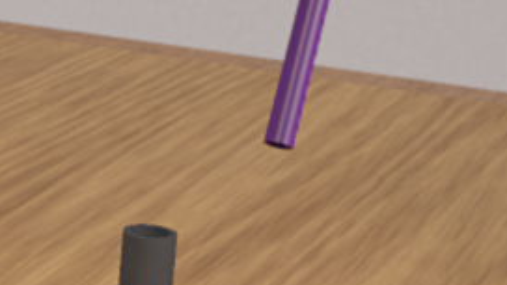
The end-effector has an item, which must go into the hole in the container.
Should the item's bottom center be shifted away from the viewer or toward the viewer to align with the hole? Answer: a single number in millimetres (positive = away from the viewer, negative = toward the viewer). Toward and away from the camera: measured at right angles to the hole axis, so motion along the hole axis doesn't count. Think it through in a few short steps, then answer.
Bottom at (278, 145), hole at (150, 231)
Gap along the axis ≈ 19.8 mm
Pushed straight in, it lands at (269, 234)
Its miss has a component of 10.2 px away from the viewer
Scale that way ≈ 1.29 px/mm
Offset = 10.2 / 1.29 = 7.9 mm
So: -7.9

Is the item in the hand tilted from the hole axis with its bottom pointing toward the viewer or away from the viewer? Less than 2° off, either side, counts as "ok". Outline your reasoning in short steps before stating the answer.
If it were straight, the item would be seen about 77° from end-on
It's seen about 103° from end-on
Its rear end leans 103 - 77 = 26° away from the viewer, so its bottom points toward the viewer
So: toward
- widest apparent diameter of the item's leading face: 31 px
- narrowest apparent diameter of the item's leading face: 7 px
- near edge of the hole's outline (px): (149, 237)
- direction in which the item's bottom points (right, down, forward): [-0.28, 0.94, -0.19]
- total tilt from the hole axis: 28°
